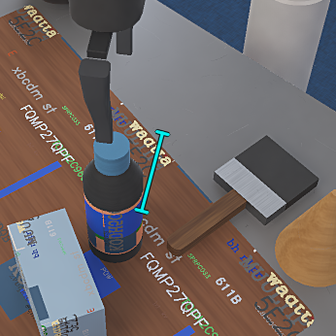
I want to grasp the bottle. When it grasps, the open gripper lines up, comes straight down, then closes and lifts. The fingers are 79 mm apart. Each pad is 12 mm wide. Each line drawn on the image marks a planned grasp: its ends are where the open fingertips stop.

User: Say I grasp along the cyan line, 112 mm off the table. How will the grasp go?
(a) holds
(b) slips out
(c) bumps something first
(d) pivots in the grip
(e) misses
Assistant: e
